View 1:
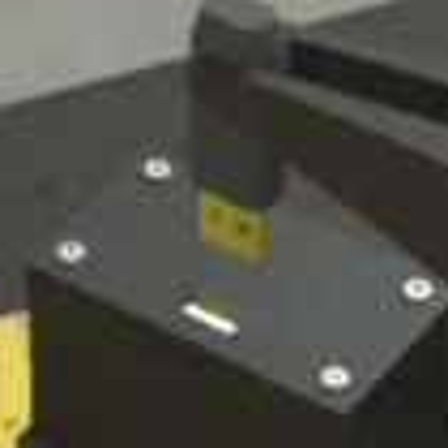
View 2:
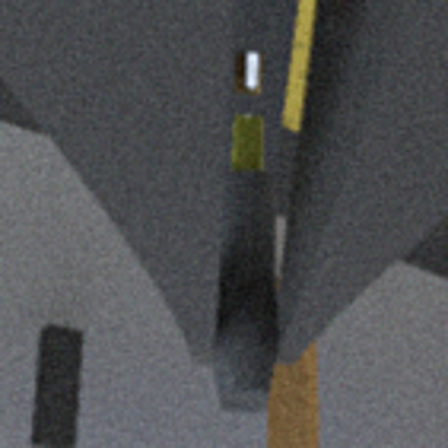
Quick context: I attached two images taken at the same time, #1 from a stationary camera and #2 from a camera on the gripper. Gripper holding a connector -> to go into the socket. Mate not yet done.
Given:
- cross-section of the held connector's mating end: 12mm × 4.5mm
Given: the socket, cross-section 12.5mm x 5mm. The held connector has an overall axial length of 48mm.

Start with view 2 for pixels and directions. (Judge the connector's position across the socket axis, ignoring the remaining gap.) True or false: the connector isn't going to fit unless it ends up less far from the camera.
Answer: False
